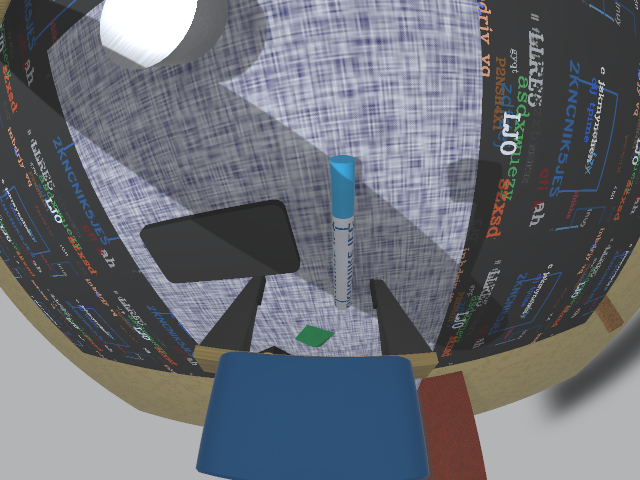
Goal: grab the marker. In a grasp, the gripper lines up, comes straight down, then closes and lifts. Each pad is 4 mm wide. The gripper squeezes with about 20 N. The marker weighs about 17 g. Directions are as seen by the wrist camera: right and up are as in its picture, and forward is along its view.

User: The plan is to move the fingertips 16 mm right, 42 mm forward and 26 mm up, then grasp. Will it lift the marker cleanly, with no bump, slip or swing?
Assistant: No
